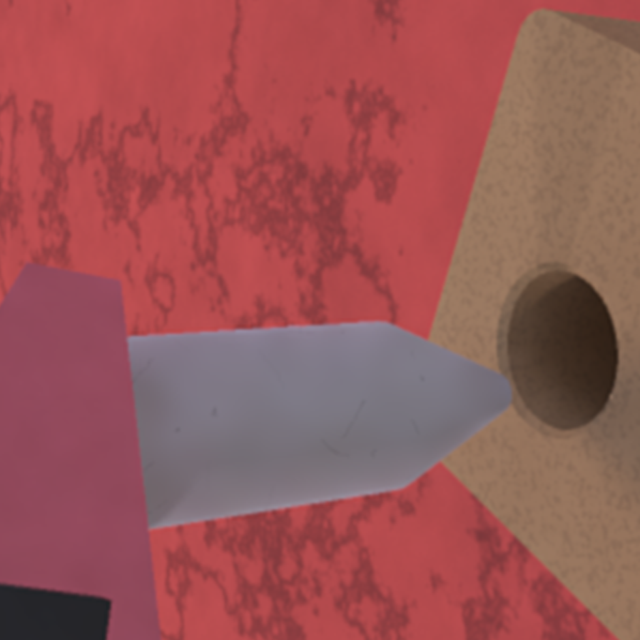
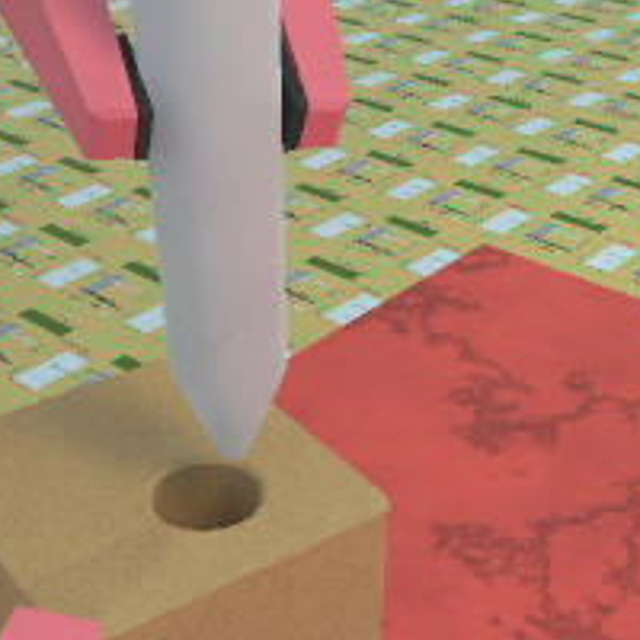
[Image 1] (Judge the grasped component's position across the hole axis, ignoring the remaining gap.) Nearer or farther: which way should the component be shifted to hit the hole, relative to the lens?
Nearer

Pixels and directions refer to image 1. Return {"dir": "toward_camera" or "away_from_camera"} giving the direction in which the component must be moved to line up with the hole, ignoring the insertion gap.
{"dir": "toward_camera"}

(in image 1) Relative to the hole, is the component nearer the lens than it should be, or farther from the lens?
Farther

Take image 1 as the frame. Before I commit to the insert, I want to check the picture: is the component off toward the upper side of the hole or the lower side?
It's off toward the lower side in the picture.

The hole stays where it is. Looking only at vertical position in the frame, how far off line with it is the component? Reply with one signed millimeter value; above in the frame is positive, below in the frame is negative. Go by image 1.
-5 mm
